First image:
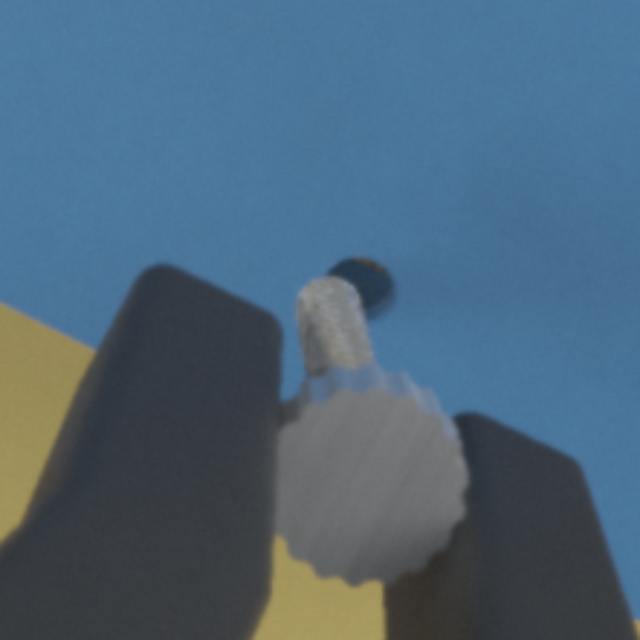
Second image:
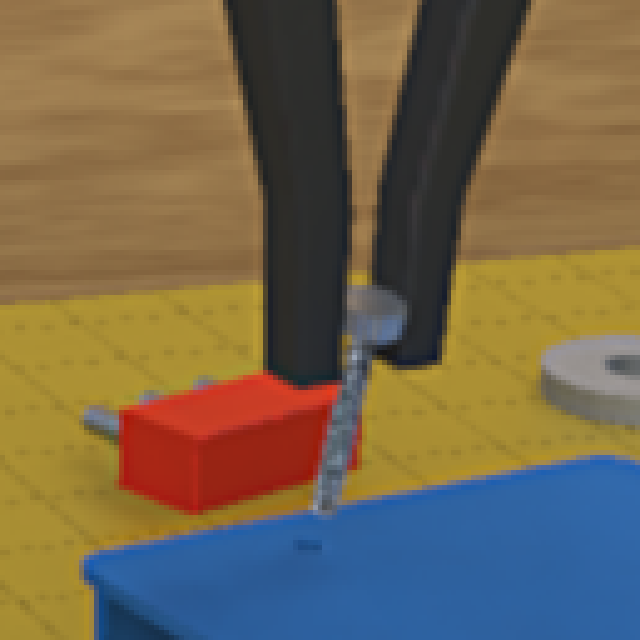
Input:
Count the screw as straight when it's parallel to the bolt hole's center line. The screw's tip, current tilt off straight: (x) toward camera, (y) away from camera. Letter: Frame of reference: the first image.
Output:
y
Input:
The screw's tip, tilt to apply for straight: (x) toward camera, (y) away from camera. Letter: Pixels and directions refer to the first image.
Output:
x
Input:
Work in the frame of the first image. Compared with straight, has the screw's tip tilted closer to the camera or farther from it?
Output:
Farther from the camera.
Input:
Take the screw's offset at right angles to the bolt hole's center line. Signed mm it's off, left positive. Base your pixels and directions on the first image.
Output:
1.8 mm
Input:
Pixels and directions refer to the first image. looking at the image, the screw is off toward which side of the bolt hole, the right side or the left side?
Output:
the left side
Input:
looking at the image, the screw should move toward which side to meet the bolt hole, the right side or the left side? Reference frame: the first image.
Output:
the right side
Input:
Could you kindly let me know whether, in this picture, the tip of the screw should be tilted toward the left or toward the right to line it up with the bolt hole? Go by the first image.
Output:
The tip should be tilted toward the right.
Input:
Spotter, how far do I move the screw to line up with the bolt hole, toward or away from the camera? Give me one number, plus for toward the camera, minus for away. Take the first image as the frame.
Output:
-1.3 mm
